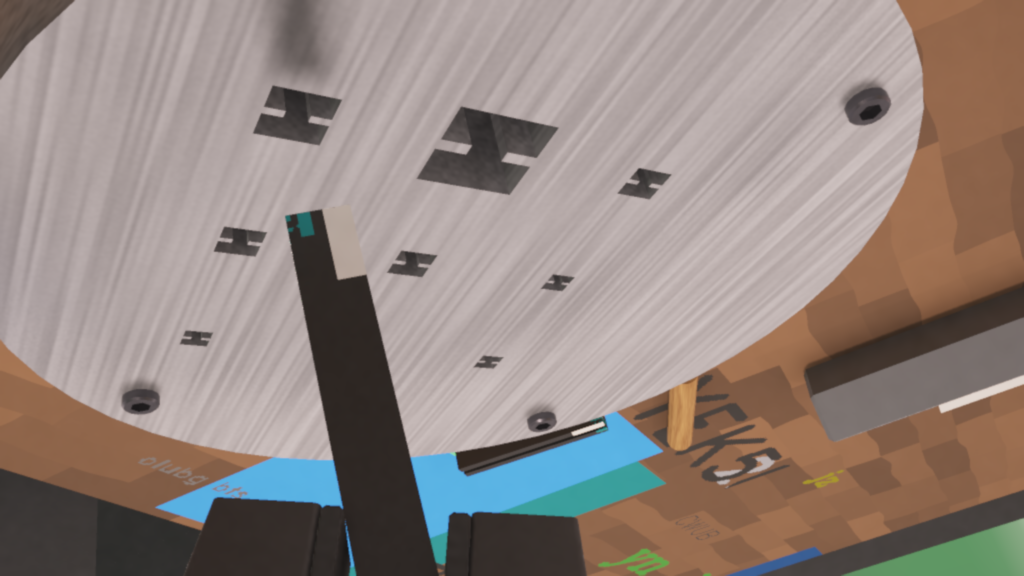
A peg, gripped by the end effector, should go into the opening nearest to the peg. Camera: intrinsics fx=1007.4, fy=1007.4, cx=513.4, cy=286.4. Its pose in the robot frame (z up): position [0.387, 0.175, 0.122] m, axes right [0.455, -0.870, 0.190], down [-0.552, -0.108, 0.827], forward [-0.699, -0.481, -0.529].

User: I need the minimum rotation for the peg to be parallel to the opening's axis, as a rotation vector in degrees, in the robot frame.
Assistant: [-5, 0, 0]
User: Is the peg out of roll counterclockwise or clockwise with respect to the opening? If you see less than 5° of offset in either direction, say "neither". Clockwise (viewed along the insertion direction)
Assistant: Counterclockwise
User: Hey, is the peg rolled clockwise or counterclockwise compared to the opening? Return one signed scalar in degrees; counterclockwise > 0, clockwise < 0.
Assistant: 23.2
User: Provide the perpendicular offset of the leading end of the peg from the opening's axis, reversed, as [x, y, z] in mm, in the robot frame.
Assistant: [3.4, 2.7, 0.0]
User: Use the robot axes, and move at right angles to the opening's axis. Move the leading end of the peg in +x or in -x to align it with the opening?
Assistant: +x
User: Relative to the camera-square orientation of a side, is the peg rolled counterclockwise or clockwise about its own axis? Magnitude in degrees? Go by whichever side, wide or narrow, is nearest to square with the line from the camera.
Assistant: Clockwise, 2.5°
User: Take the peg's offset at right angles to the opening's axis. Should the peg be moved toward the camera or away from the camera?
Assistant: toward the camera
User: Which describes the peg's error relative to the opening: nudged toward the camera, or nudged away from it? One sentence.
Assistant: It's nudged away from the camera.
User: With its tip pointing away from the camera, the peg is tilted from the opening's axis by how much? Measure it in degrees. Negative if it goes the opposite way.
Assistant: -2.0
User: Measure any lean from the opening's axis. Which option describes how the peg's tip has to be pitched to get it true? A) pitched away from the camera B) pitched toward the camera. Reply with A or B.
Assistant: A
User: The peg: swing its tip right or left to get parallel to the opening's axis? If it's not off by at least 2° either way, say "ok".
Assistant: Right
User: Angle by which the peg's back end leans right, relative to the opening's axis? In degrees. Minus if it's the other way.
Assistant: 4.9
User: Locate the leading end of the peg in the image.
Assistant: (319, 227)
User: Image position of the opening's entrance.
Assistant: (297, 116)
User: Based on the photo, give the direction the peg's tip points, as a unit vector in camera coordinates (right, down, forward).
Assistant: [-0.27, -0.83, 0.48]
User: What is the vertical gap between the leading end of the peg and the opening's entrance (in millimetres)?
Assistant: 13.2 mm
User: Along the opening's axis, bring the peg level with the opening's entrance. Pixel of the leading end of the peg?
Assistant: (310, 139)
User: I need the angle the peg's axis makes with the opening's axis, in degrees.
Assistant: 5.3°
